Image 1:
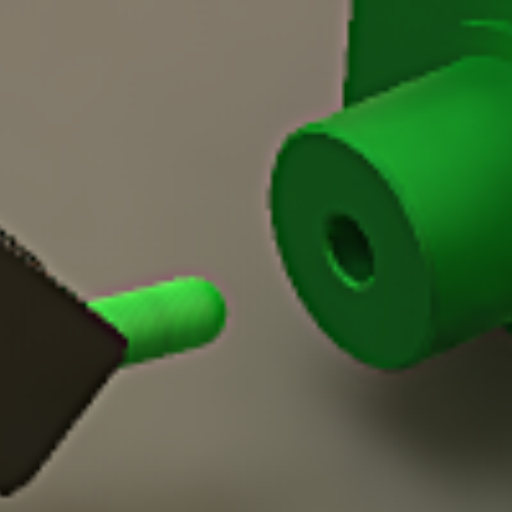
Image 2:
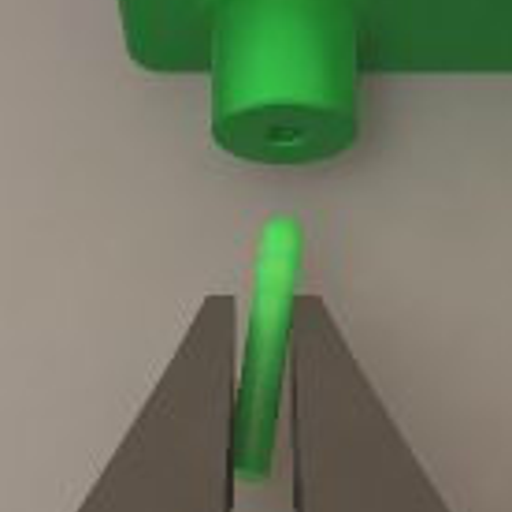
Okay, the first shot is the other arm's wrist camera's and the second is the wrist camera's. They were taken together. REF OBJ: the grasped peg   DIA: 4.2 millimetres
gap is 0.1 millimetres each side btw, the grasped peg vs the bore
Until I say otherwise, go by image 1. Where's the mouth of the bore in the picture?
(347, 250)

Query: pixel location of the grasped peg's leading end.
(221, 305)

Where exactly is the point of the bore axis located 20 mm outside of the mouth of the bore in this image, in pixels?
(80, 367)

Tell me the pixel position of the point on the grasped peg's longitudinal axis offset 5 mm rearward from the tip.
(148, 324)

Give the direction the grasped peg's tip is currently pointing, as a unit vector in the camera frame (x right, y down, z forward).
[0.90, -0.21, 0.37]

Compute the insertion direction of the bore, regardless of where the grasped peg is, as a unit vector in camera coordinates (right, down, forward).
[0.83, -0.33, 0.44]

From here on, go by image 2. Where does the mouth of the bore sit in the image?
(284, 135)

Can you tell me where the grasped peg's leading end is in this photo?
(285, 219)

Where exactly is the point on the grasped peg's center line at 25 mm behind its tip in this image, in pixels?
(250, 455)

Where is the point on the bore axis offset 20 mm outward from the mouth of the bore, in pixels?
(286, 315)

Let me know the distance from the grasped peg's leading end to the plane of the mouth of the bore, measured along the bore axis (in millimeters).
9.6 mm

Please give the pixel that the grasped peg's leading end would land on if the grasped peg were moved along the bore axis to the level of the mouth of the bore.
(284, 135)

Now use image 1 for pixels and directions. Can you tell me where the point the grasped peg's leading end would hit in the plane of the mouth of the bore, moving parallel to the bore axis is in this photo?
(347, 249)

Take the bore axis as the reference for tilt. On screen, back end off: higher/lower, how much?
Higher, 8°

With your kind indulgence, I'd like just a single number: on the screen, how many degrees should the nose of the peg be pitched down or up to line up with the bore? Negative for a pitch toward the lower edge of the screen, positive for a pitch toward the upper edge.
+8°
